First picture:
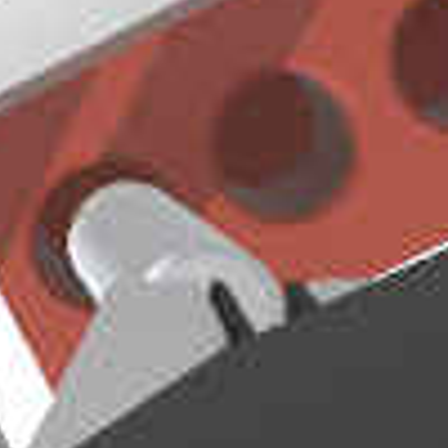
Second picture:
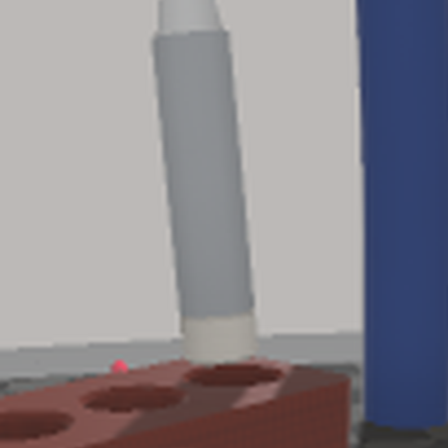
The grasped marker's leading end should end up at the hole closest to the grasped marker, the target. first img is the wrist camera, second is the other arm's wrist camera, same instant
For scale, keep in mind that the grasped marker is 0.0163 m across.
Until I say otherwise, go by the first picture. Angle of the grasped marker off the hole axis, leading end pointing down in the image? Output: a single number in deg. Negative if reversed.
0
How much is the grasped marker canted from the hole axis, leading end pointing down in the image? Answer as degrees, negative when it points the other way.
0
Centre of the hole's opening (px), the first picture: [107, 235]
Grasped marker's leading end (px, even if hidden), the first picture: [127, 240]
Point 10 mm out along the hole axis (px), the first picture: [110, 244]
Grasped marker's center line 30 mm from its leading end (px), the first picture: [156, 270]
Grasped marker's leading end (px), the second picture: [221, 357]
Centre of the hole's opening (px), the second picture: [233, 375]
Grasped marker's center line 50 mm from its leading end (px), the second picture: [199, 126]
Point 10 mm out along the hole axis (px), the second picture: [232, 330]
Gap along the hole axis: 0.4 cm
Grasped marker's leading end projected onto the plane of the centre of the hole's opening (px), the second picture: [222, 376]
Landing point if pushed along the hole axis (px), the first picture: [125, 236]
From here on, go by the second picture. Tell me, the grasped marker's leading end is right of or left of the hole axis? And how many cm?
Left, 0.3 cm
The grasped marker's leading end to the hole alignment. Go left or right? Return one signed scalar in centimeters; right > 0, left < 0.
0.3
